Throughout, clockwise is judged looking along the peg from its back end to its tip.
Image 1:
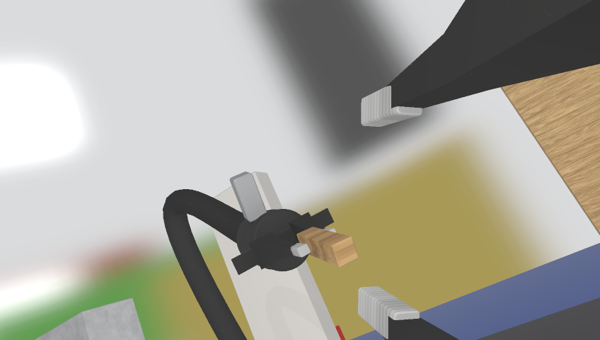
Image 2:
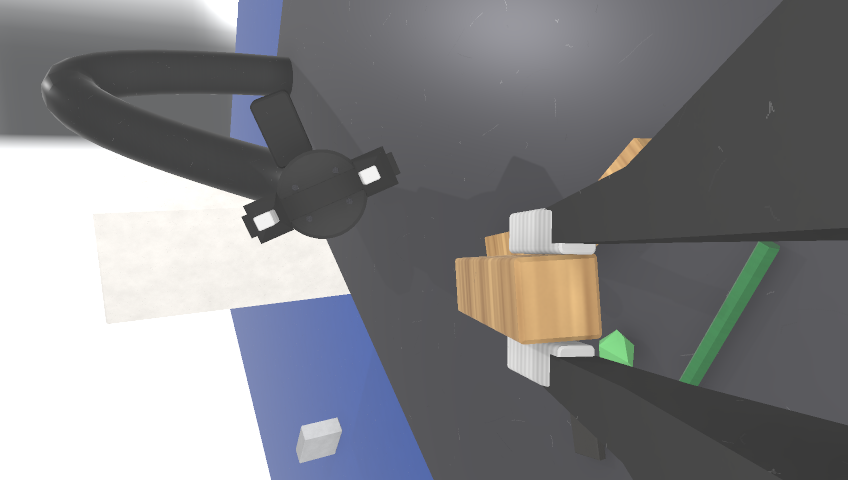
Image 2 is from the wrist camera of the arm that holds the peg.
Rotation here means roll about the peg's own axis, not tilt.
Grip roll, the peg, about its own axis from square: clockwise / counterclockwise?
counterclockwise

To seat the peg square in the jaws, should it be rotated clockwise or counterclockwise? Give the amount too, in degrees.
4 degrees clockwise

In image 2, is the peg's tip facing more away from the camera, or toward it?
away
